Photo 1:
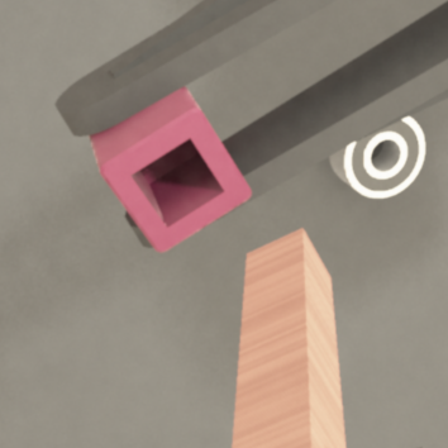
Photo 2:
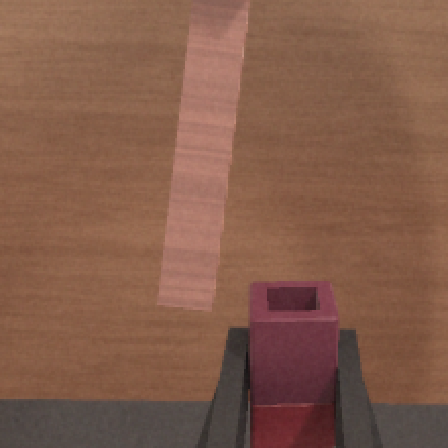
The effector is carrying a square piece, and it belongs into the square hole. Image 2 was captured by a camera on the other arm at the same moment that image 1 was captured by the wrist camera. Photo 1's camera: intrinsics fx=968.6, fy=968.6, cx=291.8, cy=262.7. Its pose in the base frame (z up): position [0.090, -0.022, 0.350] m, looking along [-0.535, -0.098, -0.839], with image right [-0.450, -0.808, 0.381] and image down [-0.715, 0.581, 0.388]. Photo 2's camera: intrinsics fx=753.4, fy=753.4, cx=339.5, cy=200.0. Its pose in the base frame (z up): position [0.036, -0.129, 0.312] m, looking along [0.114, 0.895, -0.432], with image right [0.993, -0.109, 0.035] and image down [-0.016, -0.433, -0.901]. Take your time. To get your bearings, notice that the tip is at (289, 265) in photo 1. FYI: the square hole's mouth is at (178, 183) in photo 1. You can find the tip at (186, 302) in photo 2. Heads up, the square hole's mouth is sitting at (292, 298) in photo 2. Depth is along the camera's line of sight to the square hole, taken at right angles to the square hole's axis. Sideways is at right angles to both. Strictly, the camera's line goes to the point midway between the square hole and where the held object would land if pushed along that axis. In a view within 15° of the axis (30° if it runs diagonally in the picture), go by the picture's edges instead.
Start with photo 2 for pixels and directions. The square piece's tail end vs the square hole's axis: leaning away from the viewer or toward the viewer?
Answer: away
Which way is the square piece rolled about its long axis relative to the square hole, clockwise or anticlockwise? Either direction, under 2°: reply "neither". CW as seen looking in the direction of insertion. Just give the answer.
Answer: neither
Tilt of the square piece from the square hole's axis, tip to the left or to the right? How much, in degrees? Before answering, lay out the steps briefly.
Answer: Tip at (186, 302)
30 mm back along its center line: (211, 99)
If it were straight, that would be at (179, 102)
The difference has a component of 28.5 px to the right
At about 7.25 px/mm, that's 28.5 / 7.25 = 3.9 mm
Its tail end leans asin(3.9 / 30) = 7° that way, so its tip points to the left
So: 7° left
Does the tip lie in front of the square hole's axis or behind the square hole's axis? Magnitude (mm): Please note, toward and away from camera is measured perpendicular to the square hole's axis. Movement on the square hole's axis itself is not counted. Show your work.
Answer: Photo 2: tip at (186, 302), square hole at (292, 298)
Photo 1: tip at (289, 265), square hole at (178, 183)
Let g be the gap along the axis, d the offset away from photo 2's camera, and s the offset to the right in photo 2
s ≈ -16.1 mm
In photo 2 it looks -0.6 mm out along the axis: 0.9 g + 0.44 d + 0.03 s = -0.6
In photo 1 it looks 7.8 mm across the axis (right is positive): -0.99 d - 0.14 s = 7.8
Solving: g = 2.6 mm, d = -5.6 mm
So: 5.6 mm in front
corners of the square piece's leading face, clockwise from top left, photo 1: (246, 254), (302, 228), (330, 277), (275, 302)
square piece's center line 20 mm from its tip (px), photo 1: (289, 354)
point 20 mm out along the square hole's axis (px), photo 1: (214, 258)
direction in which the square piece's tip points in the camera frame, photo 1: [-0.01, -0.46, 0.89]
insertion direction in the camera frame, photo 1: [-0.28, -0.44, 0.85]
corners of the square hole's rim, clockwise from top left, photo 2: (266, 287), (316, 286), (320, 309), (267, 310)
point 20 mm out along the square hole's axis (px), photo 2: (294, 178)
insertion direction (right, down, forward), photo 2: [-0.03, 0.95, 0.33]
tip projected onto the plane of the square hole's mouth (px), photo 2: (187, 318)
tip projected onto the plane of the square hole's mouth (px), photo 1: (283, 256)
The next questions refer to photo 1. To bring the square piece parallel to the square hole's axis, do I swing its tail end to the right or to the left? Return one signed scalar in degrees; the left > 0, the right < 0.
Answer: -14
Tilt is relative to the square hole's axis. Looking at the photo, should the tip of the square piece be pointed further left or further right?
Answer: It should be pointed further left.
